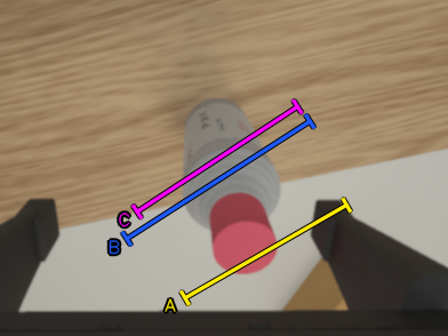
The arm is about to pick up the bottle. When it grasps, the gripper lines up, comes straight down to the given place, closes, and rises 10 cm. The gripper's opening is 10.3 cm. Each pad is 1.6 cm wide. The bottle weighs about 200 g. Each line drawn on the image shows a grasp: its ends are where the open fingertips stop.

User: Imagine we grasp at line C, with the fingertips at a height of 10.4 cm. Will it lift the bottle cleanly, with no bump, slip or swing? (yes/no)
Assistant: no
